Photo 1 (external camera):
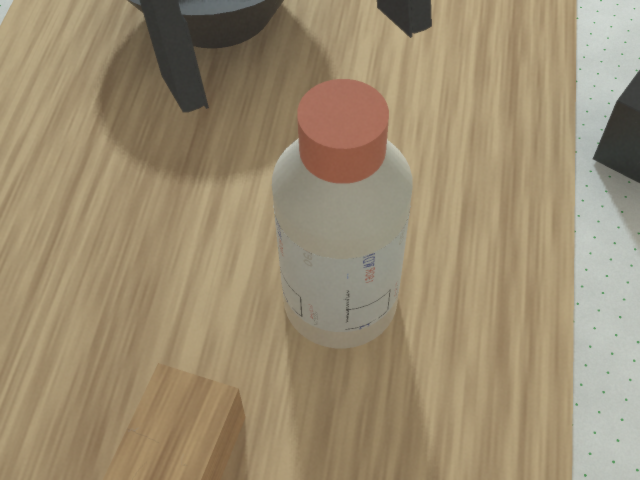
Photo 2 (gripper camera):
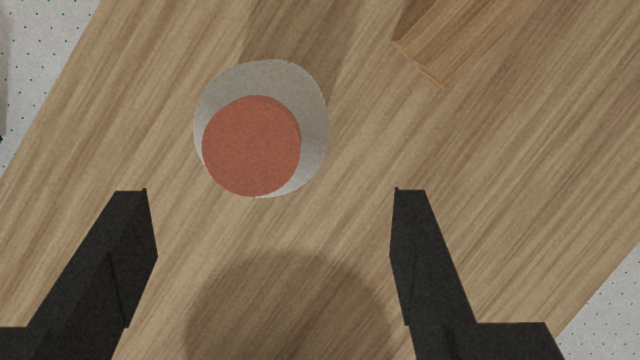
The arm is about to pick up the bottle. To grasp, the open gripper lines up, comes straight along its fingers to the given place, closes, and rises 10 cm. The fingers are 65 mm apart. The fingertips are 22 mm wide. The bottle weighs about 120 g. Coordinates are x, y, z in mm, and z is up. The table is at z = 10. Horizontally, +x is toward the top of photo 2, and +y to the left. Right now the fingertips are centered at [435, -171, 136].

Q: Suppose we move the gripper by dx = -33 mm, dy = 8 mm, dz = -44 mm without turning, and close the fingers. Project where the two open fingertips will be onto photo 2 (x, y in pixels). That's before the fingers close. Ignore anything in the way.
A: [171, 273] and [348, 271]

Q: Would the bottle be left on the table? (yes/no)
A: yes

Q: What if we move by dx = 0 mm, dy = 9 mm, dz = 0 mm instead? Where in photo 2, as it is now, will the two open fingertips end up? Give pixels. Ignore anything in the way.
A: [120, 223] and [359, 222]

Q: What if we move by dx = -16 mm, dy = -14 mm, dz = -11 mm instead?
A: [214, 264] and [430, 262]

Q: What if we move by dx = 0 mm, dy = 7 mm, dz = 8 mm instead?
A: [117, 232] and [369, 231]

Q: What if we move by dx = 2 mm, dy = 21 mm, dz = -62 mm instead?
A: [145, 167] and [314, 166]

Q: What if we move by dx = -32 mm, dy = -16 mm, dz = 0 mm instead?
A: [216, 328] and [442, 326]

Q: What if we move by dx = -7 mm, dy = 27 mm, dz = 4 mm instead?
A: [48, 253] and [292, 251]
